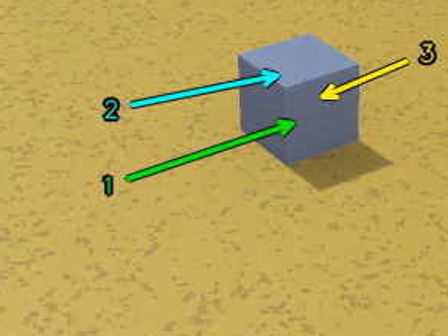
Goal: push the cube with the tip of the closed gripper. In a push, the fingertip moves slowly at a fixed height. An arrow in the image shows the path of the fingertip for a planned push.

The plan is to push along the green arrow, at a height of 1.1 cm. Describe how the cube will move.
It slides, and turns counterclockwise by about 20° (seen from above).

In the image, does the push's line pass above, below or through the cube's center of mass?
Below it

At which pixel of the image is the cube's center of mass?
[298, 97]

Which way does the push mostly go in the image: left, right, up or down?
right

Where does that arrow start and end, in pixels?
From [128, 178] to [292, 123]
